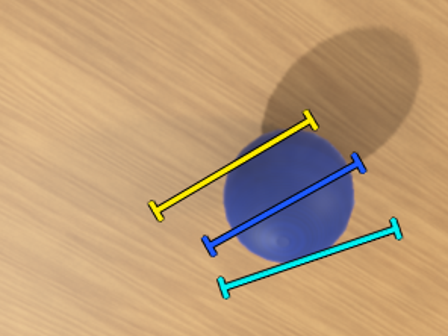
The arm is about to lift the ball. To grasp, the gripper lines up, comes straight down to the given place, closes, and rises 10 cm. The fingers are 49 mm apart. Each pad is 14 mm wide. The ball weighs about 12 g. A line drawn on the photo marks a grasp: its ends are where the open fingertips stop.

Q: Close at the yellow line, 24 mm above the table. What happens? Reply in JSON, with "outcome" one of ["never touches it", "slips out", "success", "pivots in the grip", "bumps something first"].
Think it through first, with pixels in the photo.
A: Open fingertips: (156, 211) and (310, 119)
Way in: clear.
The fingers overlap it by 4 mm from their tips.
They meet a corner or a slope.
That's too steep for friction to hold.
Answer: {"outcome": "slips out"}
